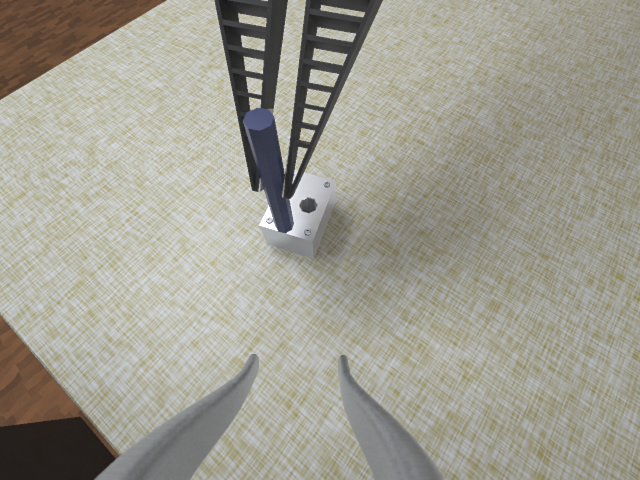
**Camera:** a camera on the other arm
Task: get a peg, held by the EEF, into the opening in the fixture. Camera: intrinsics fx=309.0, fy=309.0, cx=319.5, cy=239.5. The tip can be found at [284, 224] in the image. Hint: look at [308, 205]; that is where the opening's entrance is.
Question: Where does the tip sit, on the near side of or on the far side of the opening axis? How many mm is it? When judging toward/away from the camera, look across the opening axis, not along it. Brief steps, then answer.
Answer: Tip at [284, 224], opening at [308, 205]
Gap along the axis ≈ 16.2 mm
Pushed straight in, it lands at [287, 236]
Its miss has a component of 27.4 px to the near side
Scale that way ≈ 1.24 px/mm
Offset = 27.4 / 1.24 = 22.1 mm
So: near side, 22.1 mm
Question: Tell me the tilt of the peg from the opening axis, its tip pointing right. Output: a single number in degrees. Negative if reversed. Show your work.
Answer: Tip at [284, 224]
50 mm back along its center line: [272, 177]
If it were straight, that would be at [272, 177]
The difference has a component of 0.0 px left
At about 2.03 px/mm, that's 0.0 / 2.03 = 0.0 mm
Its upper end leans asin(0.0 / 50) = 0° that way
So: 0
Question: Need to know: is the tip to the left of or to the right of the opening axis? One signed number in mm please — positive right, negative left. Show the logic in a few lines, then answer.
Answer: Tip at [284, 224], opening at [308, 205]
Gap along the axis ≈ 16.2 mm
Pushed straight in, it lands at [287, 236]
Its miss has a component of 25.6 px left
Scale that way ≈ 1.42 px/mm
Offset = 25.6 / 1.42 = 18.0 mm
So: -18.0
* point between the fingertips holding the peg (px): [273, 193]
